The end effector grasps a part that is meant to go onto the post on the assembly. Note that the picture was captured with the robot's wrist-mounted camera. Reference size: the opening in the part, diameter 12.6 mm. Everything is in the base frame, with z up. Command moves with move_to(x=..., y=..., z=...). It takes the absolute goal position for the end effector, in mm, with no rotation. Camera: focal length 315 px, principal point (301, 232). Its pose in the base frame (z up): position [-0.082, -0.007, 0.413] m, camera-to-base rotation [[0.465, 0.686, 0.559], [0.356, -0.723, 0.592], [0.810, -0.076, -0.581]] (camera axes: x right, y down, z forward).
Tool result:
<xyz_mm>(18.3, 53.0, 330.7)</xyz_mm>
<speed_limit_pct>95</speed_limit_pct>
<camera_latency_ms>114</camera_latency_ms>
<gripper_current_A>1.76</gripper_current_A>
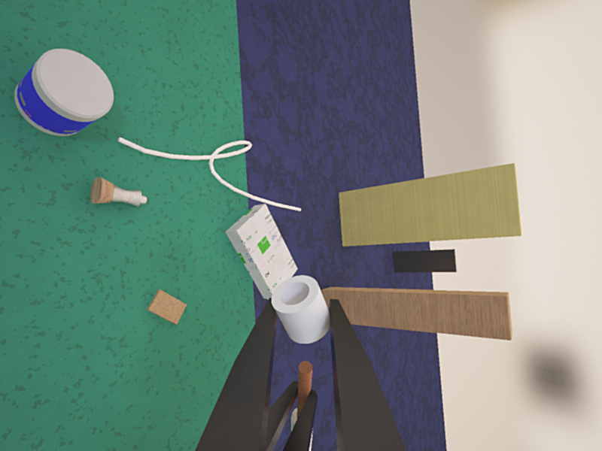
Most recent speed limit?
95%
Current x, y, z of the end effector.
(18.3, 53.0, 330.7)
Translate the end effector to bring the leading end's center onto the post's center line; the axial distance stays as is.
move_to(x=17.6, y=48.4, z=332.2)
